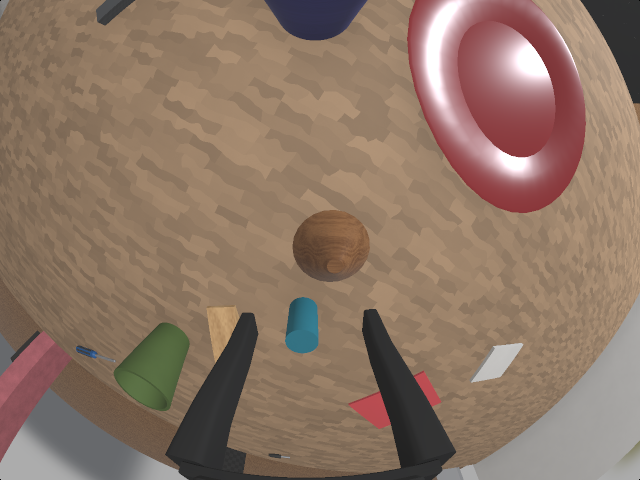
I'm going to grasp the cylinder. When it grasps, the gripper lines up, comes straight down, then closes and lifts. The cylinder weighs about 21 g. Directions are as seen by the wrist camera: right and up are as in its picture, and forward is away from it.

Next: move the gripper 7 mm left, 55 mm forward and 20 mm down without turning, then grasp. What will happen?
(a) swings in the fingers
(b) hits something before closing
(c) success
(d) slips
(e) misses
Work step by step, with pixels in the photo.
Open fingertips: [264, 325] and [343, 323]
Their height above the table: 17 mm
Way in: clear.
The fingers overlap it by 28 mm from their tips.
Width at the pads: 25 mm
Once gripped, the pads press on it head-on.
Weight: about 21 g
Center of mass: [302, 324], 6 mm horizontally from the middle of where it's gripped
The pads can hold that.
Answer: c
